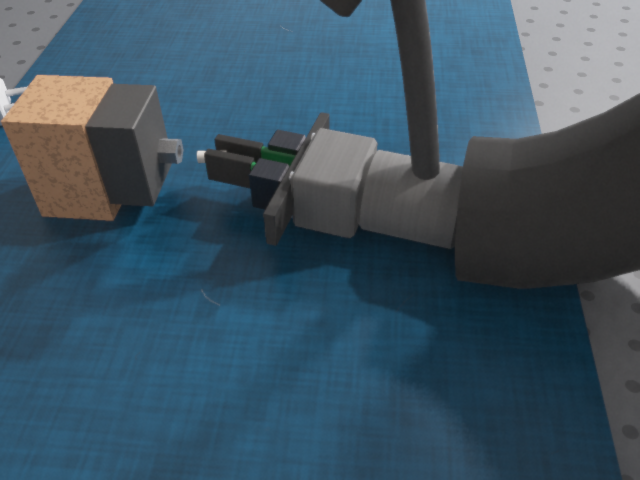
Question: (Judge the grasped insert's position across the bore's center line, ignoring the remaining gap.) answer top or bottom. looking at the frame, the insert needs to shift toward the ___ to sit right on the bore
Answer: top
